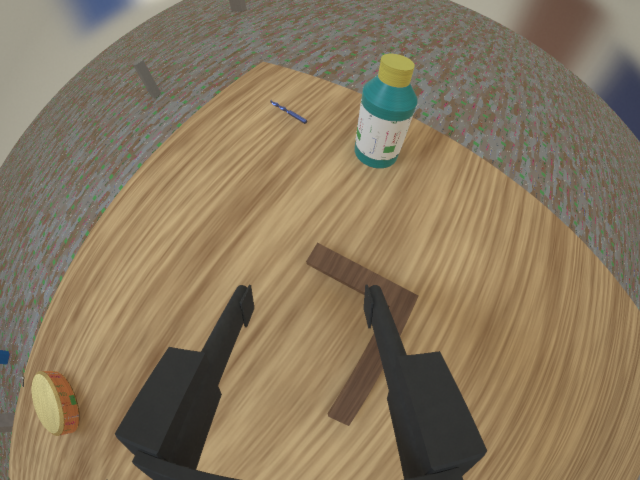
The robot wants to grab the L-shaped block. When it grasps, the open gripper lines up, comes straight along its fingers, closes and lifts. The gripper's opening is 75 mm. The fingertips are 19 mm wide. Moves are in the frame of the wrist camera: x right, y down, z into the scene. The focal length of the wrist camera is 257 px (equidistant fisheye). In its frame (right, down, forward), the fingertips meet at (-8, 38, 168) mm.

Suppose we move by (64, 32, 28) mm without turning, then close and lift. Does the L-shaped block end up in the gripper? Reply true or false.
false

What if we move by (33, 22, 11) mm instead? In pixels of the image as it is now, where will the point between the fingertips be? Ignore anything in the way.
(354, 322)

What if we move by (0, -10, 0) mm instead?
(307, 283)

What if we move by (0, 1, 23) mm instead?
(309, 292)

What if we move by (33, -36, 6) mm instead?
(356, 243)
